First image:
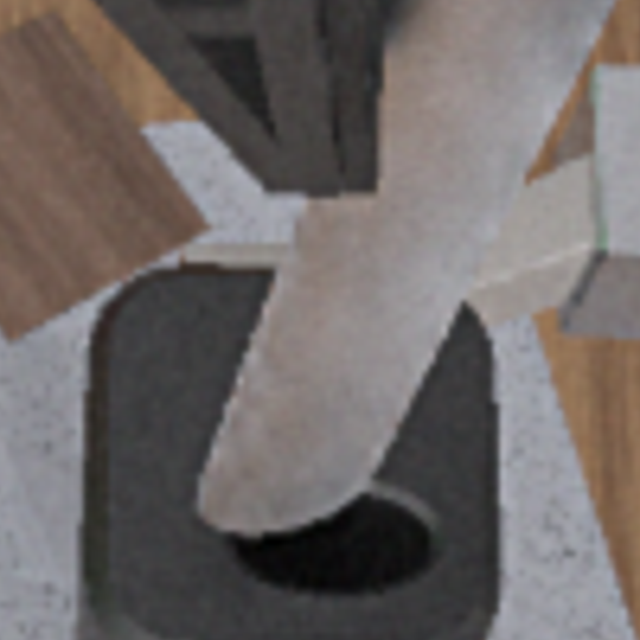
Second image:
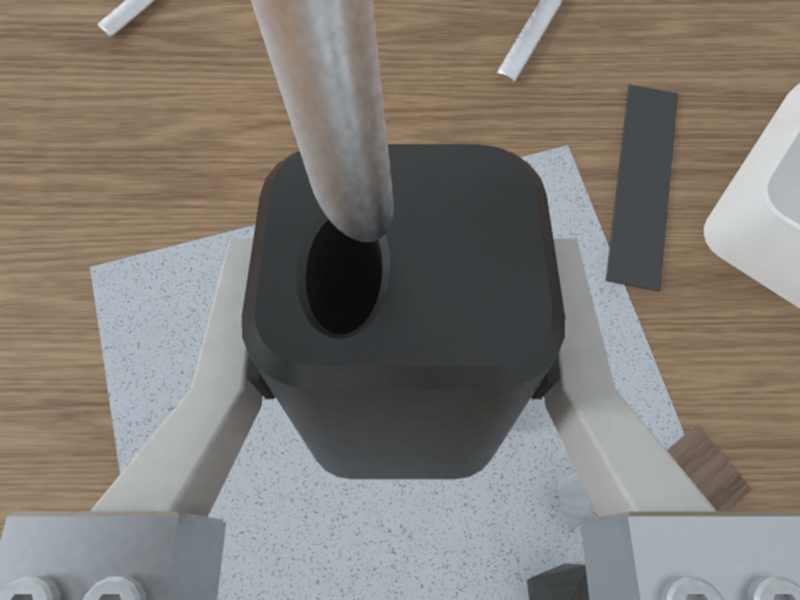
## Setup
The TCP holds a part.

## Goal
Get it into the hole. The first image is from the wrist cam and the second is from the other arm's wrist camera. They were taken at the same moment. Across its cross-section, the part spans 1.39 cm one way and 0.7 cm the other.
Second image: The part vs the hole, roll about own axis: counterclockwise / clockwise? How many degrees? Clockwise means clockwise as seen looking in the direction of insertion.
counterclockwise, 22.1 degrees
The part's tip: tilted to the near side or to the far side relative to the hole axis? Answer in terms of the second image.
far side
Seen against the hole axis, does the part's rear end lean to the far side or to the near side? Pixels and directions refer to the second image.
near side
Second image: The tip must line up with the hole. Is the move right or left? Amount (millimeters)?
left, 2 mm
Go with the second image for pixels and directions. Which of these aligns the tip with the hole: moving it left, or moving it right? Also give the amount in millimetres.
left, 2 mm
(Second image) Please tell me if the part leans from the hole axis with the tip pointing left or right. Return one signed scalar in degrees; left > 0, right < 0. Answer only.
-3.0
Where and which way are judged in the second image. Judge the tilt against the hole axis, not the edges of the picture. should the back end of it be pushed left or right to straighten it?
right
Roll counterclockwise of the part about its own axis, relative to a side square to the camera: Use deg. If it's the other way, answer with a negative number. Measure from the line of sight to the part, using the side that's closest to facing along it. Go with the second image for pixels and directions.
9.8
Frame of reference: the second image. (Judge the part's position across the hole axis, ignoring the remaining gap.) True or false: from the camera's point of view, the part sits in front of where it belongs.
False
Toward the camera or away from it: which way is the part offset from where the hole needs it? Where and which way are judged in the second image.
Away
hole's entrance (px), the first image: x=334, y=536
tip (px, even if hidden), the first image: x=285, y=483
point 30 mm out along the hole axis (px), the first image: x=374, y=375
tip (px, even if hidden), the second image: x=350, y=187
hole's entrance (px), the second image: x=343, y=265
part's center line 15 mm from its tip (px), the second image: x=323, y=63
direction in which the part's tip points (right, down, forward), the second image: [0.04, 0.41, 0.91]
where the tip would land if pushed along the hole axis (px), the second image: x=356, y=232
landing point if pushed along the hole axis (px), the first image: x=277, y=520
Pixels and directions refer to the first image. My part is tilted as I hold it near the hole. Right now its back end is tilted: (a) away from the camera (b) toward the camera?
b
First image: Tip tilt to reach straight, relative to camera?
1.5° toward the camera.
